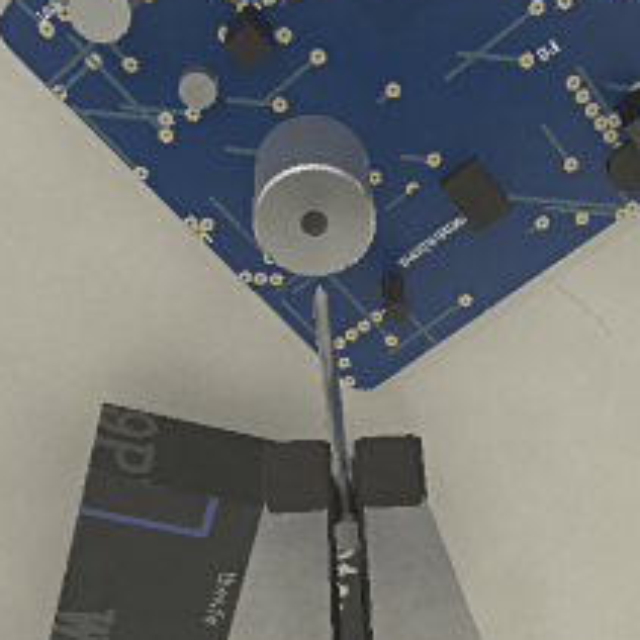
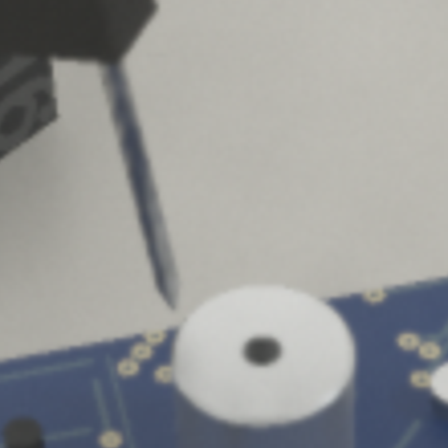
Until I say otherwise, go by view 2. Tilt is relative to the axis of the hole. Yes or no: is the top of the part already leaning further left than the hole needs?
yes
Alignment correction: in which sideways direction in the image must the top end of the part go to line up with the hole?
Right
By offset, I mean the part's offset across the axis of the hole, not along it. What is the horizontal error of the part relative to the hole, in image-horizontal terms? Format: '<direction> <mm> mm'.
left 6.8 mm
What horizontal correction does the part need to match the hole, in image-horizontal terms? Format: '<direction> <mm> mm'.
right 6.8 mm
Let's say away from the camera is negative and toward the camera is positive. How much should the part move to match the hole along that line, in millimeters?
+3.3 mm
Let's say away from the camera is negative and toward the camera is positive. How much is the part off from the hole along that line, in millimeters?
-3.3 mm
